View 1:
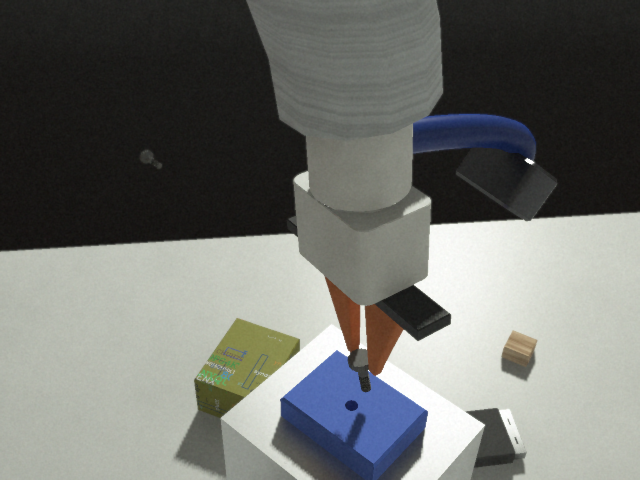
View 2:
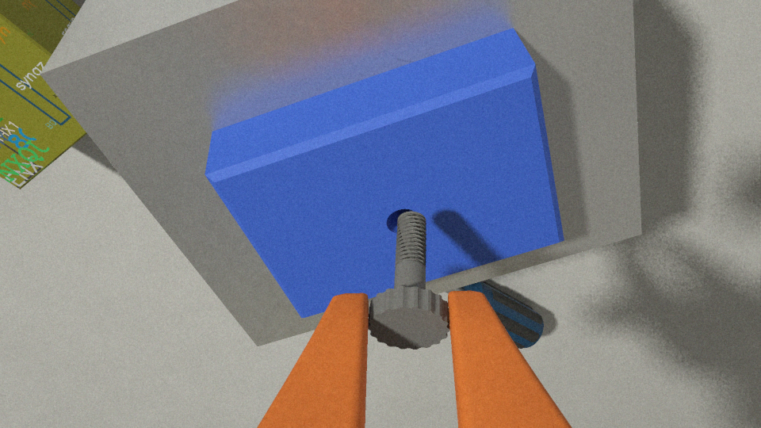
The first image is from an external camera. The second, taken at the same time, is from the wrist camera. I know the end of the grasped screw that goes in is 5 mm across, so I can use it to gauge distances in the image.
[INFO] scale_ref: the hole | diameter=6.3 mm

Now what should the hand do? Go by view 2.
Tilt the grasped screw's tail end 10° right and 5° to the near side, pivoting on its tip. Move the grasped screw 1.6 mm left and 7.6 mm to the far side. Then guide it straight in.
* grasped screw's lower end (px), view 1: (366, 388)
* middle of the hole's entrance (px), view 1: (351, 405)
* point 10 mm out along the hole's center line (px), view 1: (352, 392)
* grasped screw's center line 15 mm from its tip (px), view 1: (362, 366)
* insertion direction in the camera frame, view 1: [-0.02, 0.75, 0.66]
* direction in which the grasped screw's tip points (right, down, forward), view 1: [0.17, 0.79, 0.59]
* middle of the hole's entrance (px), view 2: (403, 221)
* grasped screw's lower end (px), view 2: (411, 220)
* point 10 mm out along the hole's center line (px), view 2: (410, 259)
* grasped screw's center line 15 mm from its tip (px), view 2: (409, 294)
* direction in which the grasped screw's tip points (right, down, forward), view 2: [0.06, -0.75, 0.66]
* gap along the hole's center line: 8.1 mm
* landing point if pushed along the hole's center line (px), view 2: (405, 189)
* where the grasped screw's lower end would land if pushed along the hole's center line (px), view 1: (365, 399)
